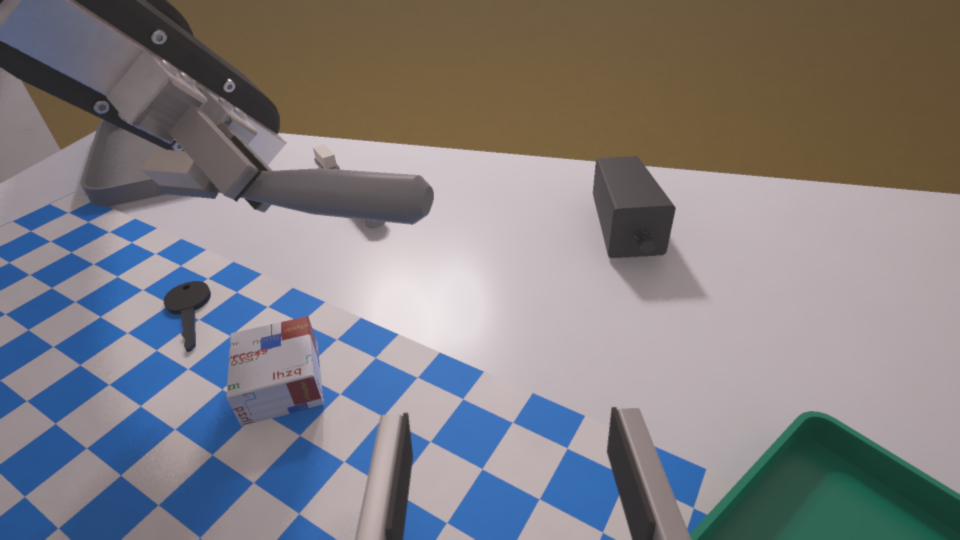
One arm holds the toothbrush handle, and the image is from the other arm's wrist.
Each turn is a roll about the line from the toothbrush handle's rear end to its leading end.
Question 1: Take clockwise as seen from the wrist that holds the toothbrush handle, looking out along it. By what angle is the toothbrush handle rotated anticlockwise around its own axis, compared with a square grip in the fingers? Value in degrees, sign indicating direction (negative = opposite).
17
